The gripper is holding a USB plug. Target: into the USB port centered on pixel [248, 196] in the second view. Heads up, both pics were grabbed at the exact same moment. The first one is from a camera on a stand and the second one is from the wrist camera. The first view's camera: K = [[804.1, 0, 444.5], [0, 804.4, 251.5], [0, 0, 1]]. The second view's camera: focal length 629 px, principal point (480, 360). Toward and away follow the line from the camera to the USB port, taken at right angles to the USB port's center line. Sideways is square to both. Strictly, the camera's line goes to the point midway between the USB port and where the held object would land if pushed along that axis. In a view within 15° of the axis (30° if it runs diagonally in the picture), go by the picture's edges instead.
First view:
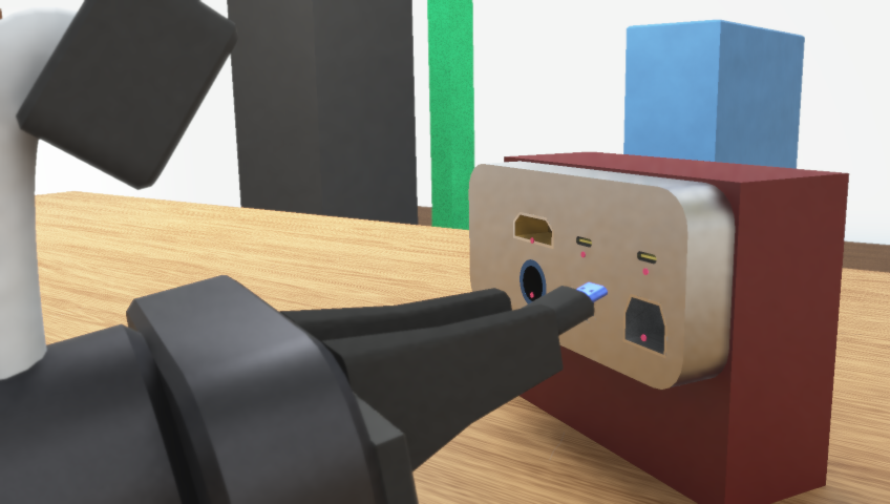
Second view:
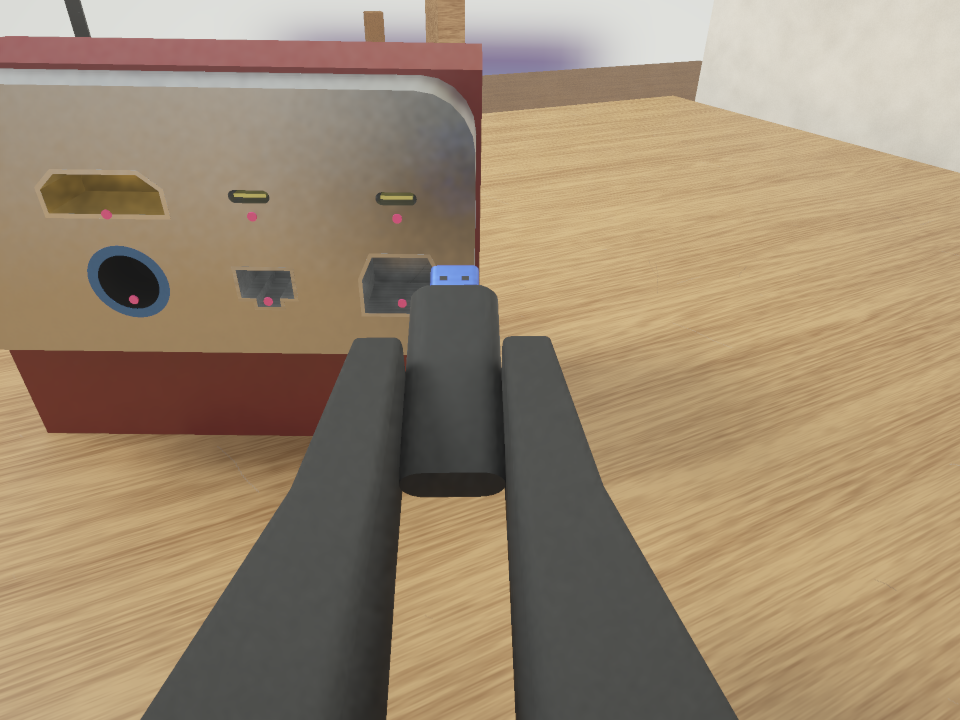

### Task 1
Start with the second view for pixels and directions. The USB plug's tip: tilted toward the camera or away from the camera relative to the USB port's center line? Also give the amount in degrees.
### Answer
16 deg toward
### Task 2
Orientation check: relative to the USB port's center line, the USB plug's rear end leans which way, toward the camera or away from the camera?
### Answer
away
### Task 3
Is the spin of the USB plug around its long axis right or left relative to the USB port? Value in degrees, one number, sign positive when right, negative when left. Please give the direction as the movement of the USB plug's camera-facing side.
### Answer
-1
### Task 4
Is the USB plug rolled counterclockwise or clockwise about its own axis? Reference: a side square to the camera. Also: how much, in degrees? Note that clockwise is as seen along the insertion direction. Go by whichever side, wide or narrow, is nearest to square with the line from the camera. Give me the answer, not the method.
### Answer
2 deg counterclockwise
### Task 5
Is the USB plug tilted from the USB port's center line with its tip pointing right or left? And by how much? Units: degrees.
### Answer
10 deg left
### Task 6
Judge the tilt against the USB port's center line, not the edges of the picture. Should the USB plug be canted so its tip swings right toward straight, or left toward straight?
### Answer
Right
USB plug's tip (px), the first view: (598, 288)
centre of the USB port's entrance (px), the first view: (583, 241)
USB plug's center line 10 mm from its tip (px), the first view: (568, 305)
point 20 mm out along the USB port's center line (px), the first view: (531, 247)
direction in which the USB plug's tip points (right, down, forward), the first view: [0.83, -0.42, 0.37]
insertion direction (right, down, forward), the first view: [0.89, -0.10, 0.44]
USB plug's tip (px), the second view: (454, 269)
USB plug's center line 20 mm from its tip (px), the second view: (453, 360)
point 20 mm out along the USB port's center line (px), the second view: (214, 233)
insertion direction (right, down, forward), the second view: [0.00, -0.55, 0.84]
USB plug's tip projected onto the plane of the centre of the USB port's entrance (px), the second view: (459, 214)
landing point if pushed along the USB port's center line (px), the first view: (677, 276)
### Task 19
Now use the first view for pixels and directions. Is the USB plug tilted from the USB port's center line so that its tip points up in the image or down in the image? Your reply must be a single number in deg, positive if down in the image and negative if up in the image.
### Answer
-19
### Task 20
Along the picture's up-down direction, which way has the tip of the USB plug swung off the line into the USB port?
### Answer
Upward
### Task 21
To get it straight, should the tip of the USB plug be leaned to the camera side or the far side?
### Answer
Lean it 4° to the far side.
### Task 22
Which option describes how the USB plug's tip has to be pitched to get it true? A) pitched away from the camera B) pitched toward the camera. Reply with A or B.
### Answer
A
